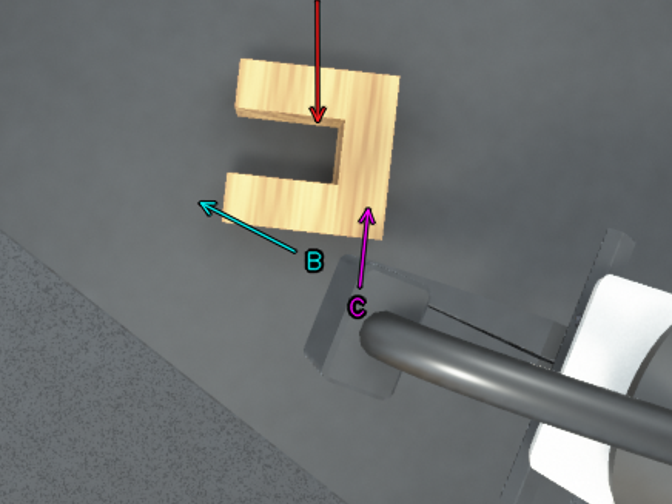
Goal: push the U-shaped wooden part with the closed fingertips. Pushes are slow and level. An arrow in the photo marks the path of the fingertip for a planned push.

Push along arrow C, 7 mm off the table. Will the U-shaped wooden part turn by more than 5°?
Yes.
